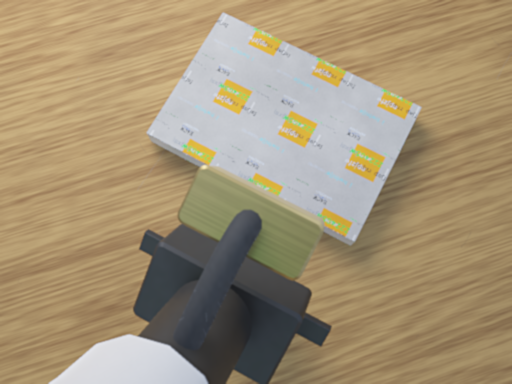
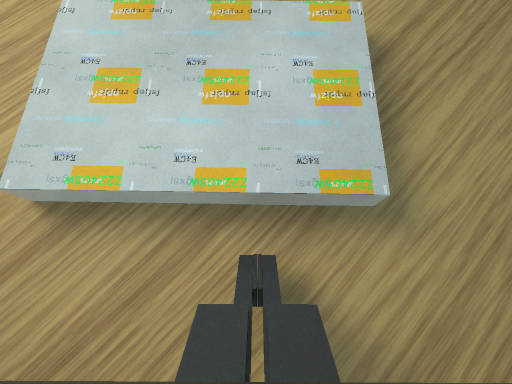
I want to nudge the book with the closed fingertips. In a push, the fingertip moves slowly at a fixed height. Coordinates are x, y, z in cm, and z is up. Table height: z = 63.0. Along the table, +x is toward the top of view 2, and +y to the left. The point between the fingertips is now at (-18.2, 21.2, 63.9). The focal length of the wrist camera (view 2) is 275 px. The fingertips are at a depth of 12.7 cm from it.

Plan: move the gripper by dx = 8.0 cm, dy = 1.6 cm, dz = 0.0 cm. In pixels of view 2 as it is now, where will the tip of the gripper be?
(228, 113)

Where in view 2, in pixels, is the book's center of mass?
(206, 95)

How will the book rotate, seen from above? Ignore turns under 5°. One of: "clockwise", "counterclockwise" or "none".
counterclockwise
